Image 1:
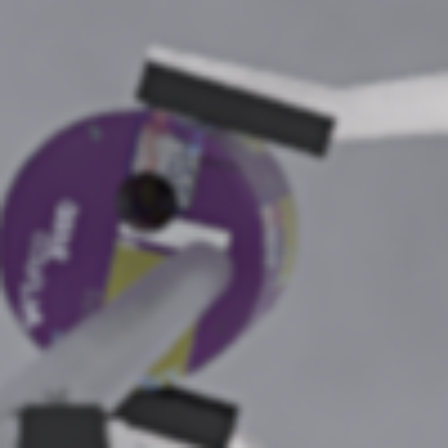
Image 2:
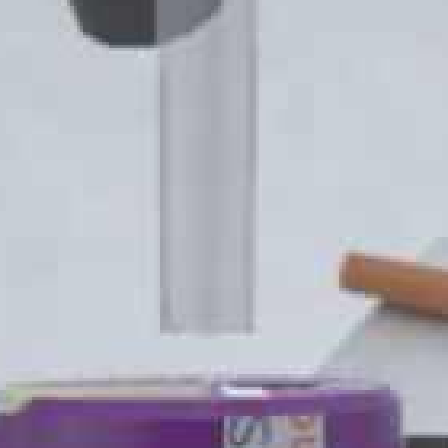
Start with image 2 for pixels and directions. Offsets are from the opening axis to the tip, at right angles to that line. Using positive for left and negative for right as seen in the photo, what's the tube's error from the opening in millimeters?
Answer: +6.3 mm

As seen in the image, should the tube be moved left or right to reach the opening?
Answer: Right

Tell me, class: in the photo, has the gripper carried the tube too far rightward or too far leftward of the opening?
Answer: It has carried it too far leftward.

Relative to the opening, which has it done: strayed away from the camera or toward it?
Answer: toward

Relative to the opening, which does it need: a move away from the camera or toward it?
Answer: away

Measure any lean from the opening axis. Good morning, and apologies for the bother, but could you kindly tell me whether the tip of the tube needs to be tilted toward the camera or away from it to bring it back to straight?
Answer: Toward
